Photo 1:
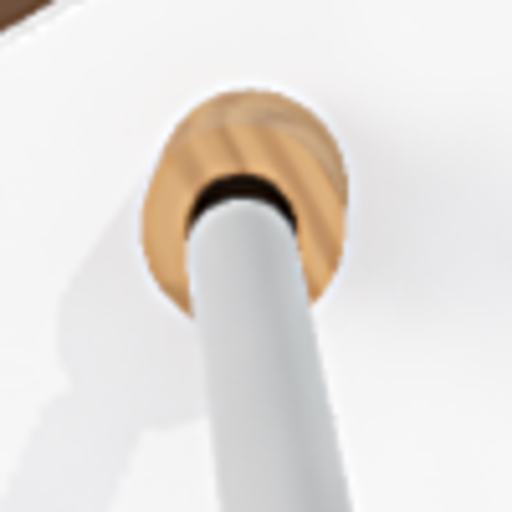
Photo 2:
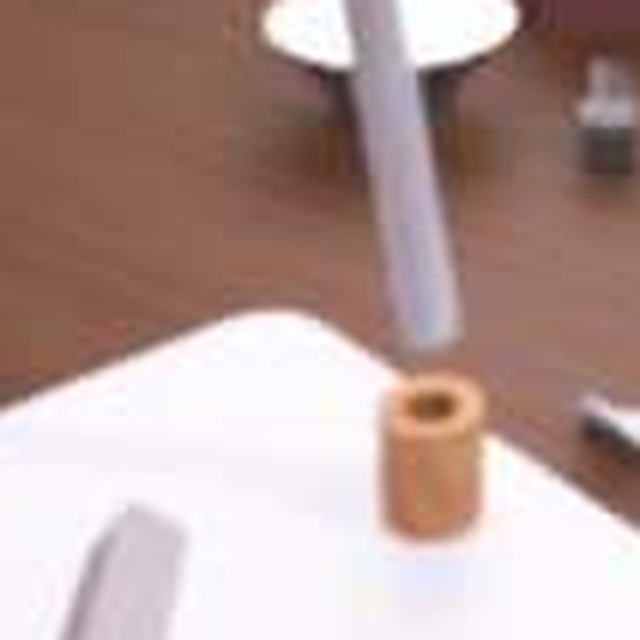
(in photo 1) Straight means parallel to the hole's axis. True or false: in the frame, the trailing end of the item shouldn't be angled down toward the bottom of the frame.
True
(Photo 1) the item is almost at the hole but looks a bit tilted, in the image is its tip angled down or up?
its tip is angled up.
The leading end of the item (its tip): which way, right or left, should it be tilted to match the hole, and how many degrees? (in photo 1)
Right, 5°
